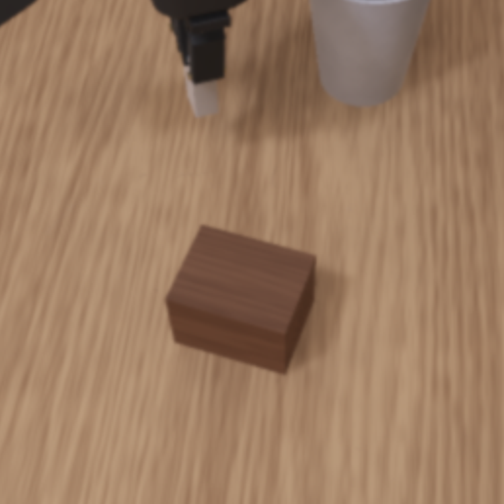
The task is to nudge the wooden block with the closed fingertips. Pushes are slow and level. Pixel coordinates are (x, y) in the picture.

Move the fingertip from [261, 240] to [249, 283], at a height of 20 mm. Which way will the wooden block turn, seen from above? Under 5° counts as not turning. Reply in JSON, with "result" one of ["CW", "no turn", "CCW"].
{"result": "no turn"}
